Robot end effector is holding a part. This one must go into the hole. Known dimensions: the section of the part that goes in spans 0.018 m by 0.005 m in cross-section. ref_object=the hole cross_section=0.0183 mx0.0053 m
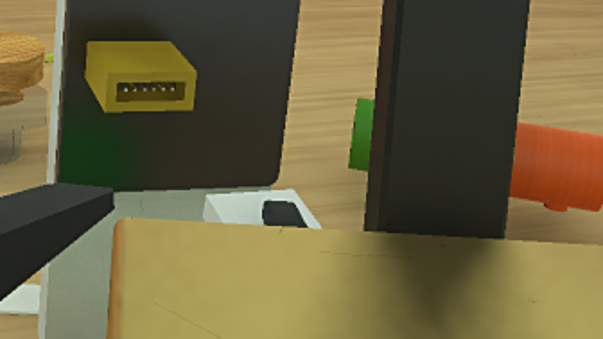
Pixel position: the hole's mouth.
[150, 91]

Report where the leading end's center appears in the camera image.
[247, 202]

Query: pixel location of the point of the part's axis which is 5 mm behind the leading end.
[257, 217]

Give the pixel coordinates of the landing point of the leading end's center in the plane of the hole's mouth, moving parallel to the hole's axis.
[151, 73]

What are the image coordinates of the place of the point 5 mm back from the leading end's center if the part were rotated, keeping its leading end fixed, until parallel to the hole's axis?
[257, 214]

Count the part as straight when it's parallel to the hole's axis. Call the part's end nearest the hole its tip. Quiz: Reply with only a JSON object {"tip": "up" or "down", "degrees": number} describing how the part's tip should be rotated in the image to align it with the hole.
{"tip": "down", "degrees": 7}

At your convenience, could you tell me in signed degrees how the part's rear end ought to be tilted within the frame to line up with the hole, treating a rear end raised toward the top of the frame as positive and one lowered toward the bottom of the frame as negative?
+7°

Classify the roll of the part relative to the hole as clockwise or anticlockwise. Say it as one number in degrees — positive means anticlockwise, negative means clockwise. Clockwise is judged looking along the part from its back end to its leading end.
0

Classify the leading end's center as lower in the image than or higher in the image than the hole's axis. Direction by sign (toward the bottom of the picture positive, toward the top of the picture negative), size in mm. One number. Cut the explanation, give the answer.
-5.0

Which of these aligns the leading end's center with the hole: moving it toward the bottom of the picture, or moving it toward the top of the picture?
Down
